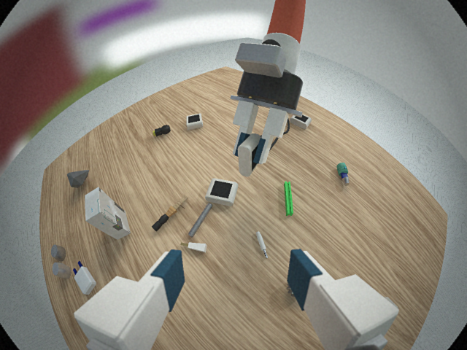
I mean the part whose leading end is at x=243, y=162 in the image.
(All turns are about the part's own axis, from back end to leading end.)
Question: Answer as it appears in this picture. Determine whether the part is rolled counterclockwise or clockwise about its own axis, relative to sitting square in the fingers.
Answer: Counterclockwise
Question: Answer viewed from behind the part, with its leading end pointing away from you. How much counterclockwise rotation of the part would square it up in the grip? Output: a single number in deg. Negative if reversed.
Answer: 6
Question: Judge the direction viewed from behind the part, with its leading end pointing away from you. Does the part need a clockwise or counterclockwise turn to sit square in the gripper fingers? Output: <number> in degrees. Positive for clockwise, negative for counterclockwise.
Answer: -6
